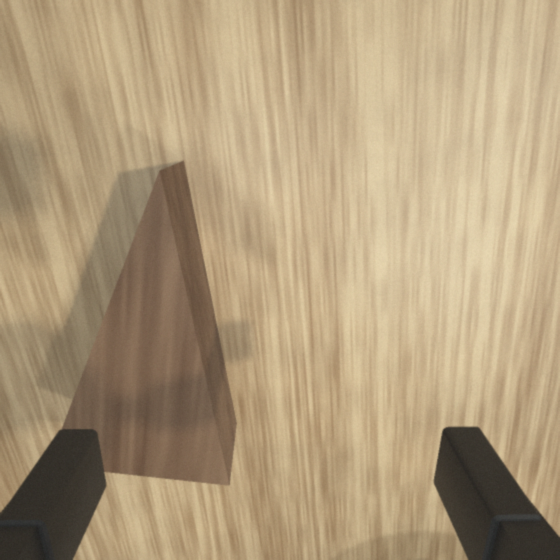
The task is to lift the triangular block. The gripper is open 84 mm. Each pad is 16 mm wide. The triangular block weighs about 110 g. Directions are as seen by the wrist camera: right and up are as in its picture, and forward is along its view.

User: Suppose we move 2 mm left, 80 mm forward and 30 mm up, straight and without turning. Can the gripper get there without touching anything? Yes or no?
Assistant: No

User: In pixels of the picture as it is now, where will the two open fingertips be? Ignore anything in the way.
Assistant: (175, 314) and (366, 313)
